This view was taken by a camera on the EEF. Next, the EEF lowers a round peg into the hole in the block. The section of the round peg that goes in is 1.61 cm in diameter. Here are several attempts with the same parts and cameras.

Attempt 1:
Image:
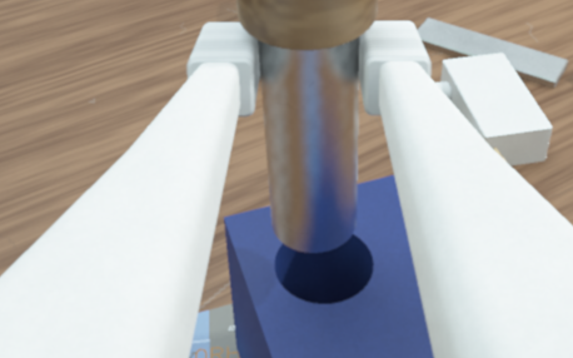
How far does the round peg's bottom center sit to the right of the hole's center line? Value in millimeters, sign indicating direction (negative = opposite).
-1.9
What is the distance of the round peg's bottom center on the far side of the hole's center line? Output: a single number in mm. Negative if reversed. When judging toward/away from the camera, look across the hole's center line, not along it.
0.0

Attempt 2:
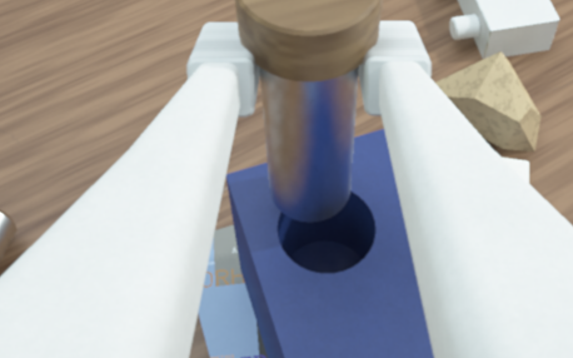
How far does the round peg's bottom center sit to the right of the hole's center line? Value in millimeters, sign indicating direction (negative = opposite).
-3.3
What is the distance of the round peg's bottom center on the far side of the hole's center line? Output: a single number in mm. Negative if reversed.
5.8

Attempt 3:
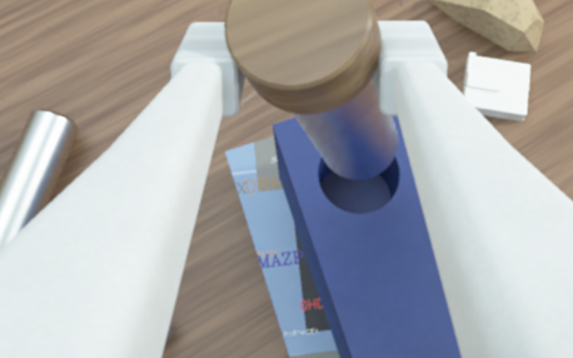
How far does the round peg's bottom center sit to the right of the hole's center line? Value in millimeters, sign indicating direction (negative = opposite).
-0.8
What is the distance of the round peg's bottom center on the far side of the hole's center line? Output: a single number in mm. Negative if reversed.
-2.5
